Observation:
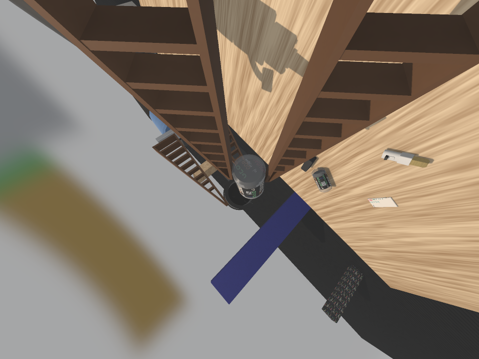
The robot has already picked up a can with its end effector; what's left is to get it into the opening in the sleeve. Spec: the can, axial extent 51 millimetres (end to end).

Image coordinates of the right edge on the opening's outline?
(254, 192)
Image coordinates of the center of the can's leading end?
(251, 186)
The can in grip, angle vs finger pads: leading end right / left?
Right
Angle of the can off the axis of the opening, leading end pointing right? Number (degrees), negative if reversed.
12
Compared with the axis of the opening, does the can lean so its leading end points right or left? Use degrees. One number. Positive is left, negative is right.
-12
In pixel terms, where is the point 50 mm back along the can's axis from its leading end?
(248, 169)
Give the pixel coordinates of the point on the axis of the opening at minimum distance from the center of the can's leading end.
(244, 189)
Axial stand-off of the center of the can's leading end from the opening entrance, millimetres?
Unclear from nearly end-on: probably 19 to 41 mm. A side view would settle it.
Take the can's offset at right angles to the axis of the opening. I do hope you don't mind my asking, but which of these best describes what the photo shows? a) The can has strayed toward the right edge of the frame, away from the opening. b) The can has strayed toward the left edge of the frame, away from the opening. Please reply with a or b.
a
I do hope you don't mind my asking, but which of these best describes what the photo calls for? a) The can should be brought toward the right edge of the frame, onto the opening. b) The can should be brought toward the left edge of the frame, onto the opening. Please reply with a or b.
b
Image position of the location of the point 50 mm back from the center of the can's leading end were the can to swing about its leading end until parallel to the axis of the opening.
(262, 178)
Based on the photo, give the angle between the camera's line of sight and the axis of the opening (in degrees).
9°
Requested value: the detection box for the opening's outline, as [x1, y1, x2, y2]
[228, 179, 254, 205]
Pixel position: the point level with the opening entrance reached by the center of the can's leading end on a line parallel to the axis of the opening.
(247, 190)
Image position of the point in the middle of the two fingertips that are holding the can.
(248, 176)
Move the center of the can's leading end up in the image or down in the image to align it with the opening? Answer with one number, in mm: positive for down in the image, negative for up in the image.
3
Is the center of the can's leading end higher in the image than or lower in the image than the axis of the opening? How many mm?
Higher, 3 mm
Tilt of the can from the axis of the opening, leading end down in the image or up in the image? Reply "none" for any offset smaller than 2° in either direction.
Down
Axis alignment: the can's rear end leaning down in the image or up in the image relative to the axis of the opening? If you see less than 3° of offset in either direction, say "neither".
Up
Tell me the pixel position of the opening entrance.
(241, 192)
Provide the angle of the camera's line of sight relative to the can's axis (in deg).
16°
